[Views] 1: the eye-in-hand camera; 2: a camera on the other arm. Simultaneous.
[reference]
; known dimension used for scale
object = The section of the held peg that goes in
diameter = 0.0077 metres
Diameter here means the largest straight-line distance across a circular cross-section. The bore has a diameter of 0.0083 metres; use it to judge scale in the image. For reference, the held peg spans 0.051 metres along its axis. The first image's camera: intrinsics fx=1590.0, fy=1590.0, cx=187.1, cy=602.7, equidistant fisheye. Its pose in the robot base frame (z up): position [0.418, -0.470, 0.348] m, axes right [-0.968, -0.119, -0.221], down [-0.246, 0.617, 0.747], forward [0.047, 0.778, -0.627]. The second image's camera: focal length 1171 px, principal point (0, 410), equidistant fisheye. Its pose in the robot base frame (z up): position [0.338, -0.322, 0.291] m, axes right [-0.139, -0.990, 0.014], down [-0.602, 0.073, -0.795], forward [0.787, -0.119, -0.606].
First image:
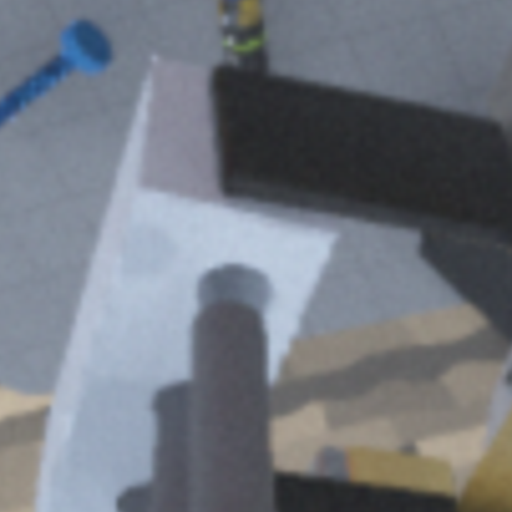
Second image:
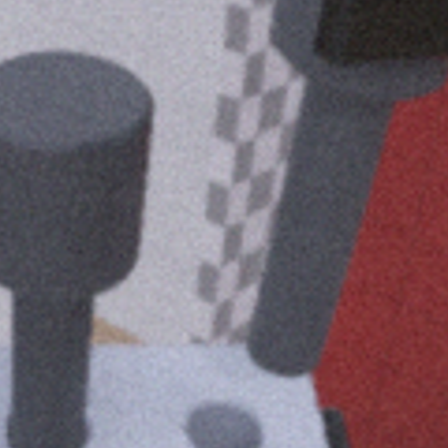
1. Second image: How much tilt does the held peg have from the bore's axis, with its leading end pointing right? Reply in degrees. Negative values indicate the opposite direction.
-1
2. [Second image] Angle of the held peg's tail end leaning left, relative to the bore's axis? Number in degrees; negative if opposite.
-1
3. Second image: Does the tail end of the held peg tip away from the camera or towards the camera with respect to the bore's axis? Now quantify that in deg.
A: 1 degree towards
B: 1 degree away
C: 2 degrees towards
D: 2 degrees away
C
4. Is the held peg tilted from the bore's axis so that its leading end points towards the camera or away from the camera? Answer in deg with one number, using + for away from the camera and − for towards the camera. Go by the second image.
2
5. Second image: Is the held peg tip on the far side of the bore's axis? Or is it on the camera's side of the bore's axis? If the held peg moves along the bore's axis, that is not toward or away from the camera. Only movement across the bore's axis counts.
Far side
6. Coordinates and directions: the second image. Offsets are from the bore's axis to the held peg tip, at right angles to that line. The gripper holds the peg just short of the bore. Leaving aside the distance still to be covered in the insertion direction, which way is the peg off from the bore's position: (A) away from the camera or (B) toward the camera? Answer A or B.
A
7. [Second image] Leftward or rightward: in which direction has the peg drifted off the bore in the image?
Rightward
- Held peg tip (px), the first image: (228, 328)
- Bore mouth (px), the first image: (233, 295)
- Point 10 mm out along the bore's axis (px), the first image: (230, 360)
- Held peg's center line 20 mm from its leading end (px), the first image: (231, 478)
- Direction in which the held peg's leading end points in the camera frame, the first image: [0.00, -0.80, 0.59]
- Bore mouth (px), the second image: (225, 429)
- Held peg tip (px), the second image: (283, 349)
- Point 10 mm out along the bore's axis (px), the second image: (239, 362)
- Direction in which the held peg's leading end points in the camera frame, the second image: [-0.01, 0.64, 0.77]
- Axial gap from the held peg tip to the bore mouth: 10.5 mm
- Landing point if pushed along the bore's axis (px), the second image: (266, 419)
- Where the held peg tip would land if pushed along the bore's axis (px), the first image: (232, 260)
